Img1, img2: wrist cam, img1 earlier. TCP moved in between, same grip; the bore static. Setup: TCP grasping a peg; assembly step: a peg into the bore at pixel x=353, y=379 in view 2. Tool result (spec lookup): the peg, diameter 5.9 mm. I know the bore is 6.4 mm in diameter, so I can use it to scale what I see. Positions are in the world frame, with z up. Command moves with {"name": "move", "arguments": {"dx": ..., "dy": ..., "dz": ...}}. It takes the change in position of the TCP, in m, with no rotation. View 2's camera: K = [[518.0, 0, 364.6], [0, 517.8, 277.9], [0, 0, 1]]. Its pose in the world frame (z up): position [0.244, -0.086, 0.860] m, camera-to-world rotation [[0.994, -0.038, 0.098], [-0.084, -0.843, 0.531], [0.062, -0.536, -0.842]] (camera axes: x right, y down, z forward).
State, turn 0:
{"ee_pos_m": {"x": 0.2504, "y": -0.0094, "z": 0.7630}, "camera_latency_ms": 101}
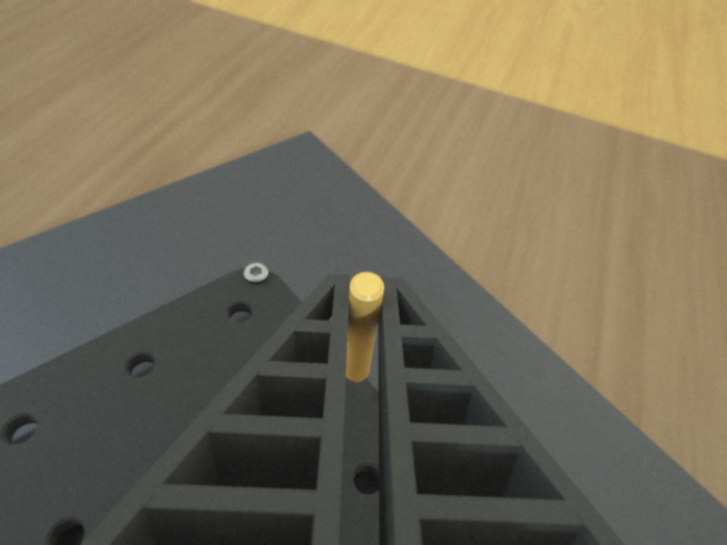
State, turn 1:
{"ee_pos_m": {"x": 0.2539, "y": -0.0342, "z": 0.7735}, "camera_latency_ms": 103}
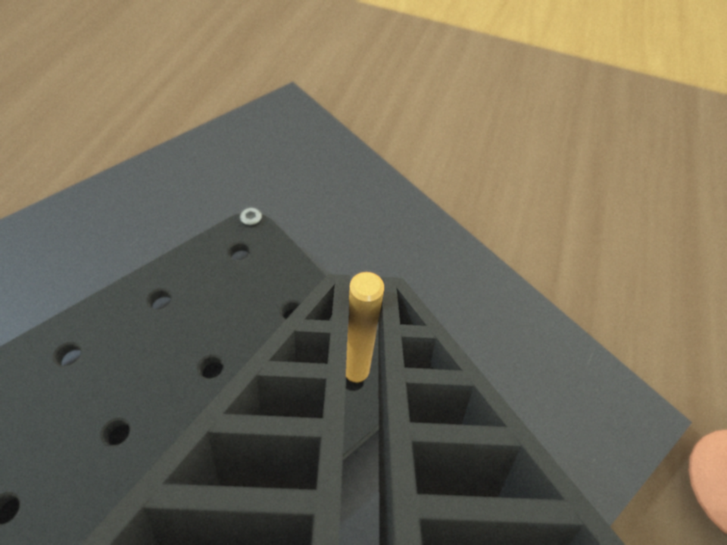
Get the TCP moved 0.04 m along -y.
{"name": "move", "arguments": {"dx": 0.0000, "dy": -0.0400, "dz": 0.0000}}
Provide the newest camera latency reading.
103 ms
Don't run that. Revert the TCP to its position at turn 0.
{"name": "move", "arguments": {"dx": -0.0035, "dy": 0.0248, "dz": -0.0105}}
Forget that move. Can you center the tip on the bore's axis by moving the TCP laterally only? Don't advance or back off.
{"name": "move", "arguments": {"dx": 0.0004, "dy": 0.0052, "dz": 0.0000}}
